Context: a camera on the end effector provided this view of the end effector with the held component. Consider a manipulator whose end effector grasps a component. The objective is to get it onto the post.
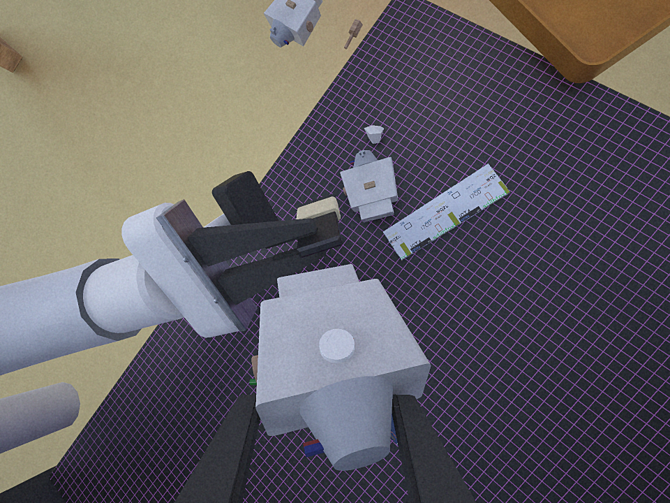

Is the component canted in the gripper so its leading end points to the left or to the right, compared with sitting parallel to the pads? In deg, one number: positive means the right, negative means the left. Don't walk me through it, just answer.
-12
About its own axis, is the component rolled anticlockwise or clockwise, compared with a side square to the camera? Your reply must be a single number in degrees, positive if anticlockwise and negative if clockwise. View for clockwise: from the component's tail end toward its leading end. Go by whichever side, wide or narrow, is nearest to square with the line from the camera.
-6
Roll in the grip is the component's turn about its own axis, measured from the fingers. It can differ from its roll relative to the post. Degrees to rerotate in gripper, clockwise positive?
+3°
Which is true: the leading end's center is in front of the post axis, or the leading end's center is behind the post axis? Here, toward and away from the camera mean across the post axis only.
Behind
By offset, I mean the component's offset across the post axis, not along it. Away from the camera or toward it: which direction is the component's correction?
Toward the camera.
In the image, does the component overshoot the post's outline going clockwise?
Yes.
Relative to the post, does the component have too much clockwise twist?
Yes.
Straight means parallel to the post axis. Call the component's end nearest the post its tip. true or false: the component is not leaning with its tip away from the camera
true
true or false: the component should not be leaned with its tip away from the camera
false
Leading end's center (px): [316, 282]
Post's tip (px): [319, 248]
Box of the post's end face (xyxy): [298, 238, 340, 257]
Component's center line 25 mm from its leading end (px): [327, 325]
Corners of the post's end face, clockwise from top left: [298, 251], [338, 238], [340, 245], [301, 257]
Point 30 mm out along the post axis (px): [321, 278]
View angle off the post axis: 28°
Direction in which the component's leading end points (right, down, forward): [-0.22, -0.63, 0.74]
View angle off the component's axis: 47°
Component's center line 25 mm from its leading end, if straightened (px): [317, 317]
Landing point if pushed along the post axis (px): [315, 252]
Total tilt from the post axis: 15°
